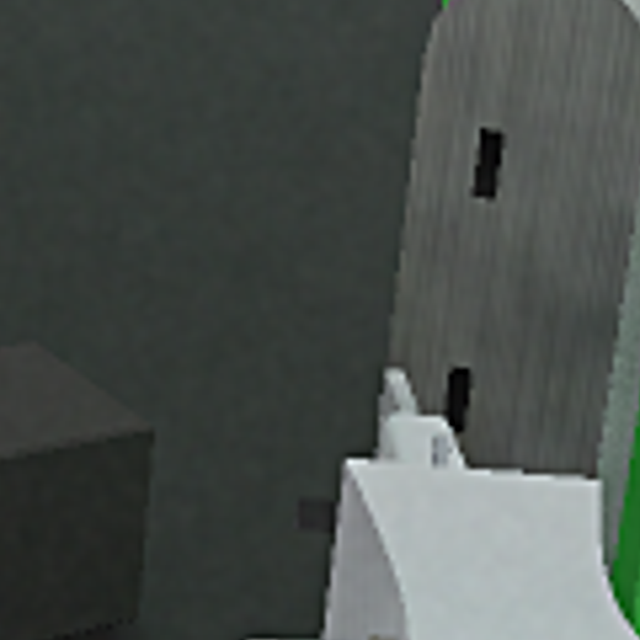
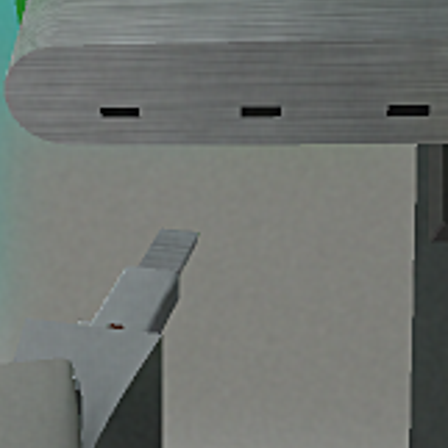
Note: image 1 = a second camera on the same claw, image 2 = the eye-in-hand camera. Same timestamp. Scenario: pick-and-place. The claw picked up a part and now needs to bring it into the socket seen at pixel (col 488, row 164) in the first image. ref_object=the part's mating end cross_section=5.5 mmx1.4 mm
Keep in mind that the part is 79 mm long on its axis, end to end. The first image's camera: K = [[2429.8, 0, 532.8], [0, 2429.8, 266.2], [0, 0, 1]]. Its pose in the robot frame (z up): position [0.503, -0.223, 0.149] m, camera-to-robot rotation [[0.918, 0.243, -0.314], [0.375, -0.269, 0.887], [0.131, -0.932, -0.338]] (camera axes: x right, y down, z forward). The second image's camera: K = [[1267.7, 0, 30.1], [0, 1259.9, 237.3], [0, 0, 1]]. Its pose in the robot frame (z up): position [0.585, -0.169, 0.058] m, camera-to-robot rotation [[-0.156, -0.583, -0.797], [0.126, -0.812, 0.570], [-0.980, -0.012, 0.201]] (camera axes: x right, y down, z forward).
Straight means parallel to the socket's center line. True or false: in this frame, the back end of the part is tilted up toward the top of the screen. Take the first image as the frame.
True
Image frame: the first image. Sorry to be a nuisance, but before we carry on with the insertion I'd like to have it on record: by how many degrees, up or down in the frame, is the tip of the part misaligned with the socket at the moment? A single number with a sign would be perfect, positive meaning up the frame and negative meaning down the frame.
-6°
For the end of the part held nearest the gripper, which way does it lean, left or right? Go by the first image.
right
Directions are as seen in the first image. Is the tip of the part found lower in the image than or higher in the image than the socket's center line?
lower
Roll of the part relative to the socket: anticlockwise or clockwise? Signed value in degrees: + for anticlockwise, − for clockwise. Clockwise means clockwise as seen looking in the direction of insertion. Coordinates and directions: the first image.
0
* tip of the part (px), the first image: (389, 403)
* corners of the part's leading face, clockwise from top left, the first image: (385, 368), (402, 370), (394, 438), (376, 437)
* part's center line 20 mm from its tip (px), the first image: (416, 480)
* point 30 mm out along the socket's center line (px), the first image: (402, 271)
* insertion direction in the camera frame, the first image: [0.20, -0.31, 0.93]
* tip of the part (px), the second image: (179, 234)
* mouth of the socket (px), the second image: (120, 112)
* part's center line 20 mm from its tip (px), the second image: (145, 295)
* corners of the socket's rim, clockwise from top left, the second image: (100, 107), (139, 107), (139, 117), (101, 118)
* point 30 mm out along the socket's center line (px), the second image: (98, 240)
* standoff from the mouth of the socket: 28.5 mm
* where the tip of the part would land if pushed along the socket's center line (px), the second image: (192, 112)
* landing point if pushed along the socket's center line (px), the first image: (471, 288)
